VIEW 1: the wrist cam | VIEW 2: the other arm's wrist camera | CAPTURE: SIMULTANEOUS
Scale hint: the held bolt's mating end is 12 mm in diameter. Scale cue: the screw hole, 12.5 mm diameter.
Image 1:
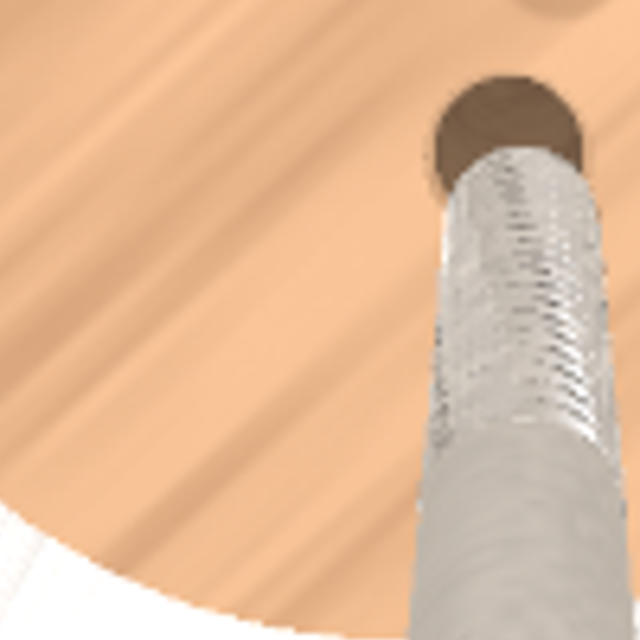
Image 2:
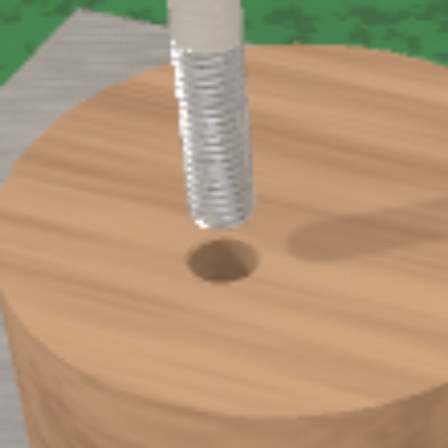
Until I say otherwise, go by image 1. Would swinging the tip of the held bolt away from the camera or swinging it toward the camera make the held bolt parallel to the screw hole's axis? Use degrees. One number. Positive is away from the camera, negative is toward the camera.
0
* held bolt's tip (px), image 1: (522,222)
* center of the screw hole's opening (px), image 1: (508,156)
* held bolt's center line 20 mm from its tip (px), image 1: (522,363)
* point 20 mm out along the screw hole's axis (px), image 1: (506,274)
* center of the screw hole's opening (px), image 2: (224,257)
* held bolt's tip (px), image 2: (222,210)
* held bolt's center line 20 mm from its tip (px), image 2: (214,118)
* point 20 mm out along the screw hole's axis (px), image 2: (216,169)
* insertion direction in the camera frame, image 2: [-0.02, 0.78, 0.62]
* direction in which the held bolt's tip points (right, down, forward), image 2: [-0.02, 0.78, 0.62]
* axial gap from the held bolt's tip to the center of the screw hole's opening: 11.7 mm
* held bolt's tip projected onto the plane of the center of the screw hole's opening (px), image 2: (226,261)
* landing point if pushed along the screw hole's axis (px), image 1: (522,157)
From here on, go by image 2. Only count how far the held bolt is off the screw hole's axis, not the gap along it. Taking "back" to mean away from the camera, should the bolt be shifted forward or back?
back
